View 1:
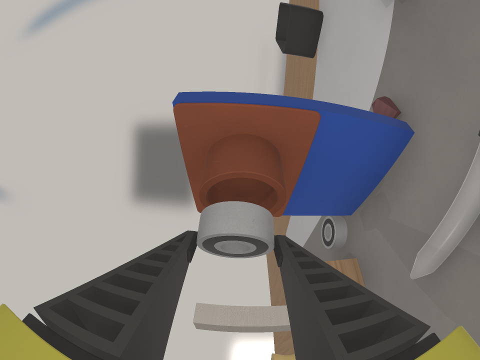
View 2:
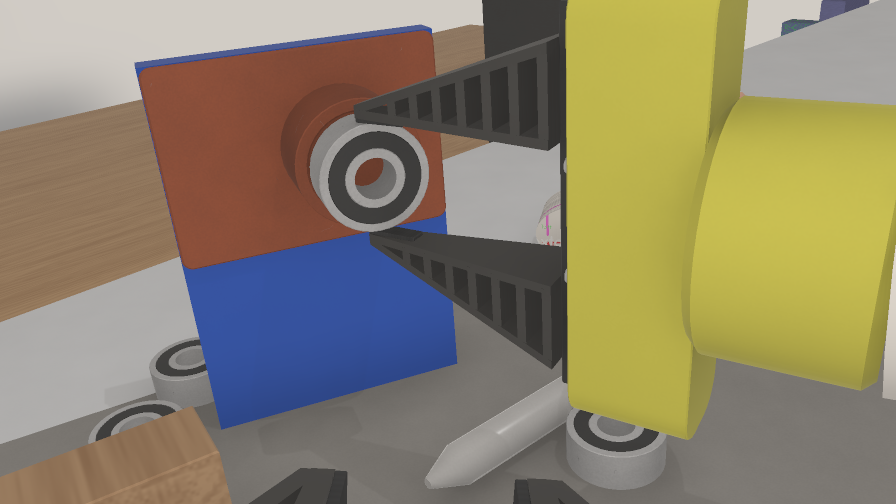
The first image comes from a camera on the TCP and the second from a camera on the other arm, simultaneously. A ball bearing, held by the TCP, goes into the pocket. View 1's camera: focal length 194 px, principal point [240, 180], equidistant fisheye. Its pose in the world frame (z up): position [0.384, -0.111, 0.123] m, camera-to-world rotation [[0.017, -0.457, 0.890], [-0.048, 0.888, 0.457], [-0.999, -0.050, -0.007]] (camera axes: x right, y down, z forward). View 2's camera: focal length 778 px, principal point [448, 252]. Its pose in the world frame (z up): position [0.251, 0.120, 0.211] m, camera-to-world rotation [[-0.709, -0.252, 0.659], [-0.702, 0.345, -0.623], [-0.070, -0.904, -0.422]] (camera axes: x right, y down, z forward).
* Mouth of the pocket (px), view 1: [242, 201]
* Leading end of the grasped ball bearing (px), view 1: [236, 220]
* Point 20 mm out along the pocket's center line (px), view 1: [241, 233]
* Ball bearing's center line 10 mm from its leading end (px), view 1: [235, 237]
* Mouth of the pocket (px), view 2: [360, 163]
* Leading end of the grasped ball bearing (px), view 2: [363, 166]
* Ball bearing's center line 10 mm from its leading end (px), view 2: [371, 174]
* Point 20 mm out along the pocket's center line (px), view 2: [376, 179]
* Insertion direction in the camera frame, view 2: [-0.37, -0.37, 0.85]
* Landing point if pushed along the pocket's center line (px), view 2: [355, 157]
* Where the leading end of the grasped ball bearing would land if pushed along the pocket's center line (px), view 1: [237, 202]
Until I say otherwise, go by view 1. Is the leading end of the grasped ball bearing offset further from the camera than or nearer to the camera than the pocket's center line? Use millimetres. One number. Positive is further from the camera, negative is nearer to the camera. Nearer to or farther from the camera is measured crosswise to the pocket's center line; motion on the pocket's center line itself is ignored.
1.8
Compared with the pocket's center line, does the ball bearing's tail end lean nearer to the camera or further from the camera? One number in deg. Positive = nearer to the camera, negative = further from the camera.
-1
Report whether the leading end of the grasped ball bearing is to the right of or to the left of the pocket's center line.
Left
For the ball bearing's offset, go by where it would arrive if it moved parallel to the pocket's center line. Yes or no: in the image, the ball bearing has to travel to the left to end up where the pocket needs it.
No
